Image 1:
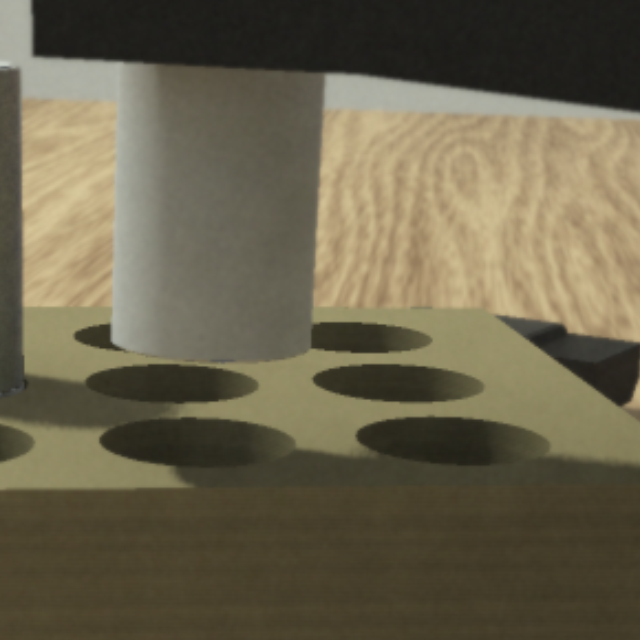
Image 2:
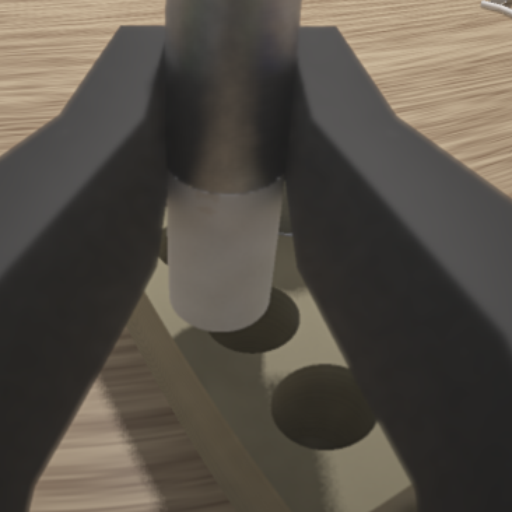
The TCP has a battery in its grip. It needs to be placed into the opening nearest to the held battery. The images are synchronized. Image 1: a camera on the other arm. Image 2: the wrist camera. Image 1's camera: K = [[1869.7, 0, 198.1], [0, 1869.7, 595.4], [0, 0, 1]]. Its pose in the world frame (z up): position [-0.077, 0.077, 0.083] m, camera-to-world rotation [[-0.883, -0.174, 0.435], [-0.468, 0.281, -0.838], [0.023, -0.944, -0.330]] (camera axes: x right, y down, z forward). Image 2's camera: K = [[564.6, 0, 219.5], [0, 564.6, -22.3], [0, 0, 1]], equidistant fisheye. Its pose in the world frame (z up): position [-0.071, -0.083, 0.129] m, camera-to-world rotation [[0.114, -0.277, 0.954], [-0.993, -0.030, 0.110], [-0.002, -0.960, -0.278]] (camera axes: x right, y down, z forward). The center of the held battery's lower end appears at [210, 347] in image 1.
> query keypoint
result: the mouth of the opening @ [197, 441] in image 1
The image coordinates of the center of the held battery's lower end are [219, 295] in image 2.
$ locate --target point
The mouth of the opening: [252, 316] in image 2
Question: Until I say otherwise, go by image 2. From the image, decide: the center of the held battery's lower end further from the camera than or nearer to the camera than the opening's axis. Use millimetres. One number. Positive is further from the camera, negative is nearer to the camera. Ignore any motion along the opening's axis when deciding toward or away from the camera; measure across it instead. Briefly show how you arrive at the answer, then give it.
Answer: Image 2: bottom at [219, 295], opening at [252, 316]
Image 1: bottom at [210, 347], opening at [197, 441]
Let g be the gap along the axis, d the offset away from image 2's camera, and s the offset to the right in image 2
s ≈ -6.4 mm
In image 2 it looks 3.7 mm out along the axis: 0.64 g + 0.77 d + 0.03 s = 3.7
In image 1 it looks 8.6 mm out along the axis: 0.97 g + 0.1 d + 0.23 s = 8.6
Solving: g = 10.8 mm, d = -3.9 mm
Answer: -3.9
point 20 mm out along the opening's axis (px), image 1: [202, 234]
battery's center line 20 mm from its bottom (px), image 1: [219, 122]
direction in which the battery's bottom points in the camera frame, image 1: [-0.04, 0.95, 0.30]
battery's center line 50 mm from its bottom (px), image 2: [231, 49]
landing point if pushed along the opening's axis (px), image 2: [219, 330]
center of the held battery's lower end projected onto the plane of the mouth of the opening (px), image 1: [207, 461]
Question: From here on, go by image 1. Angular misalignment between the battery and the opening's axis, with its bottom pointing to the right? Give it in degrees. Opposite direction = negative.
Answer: -1
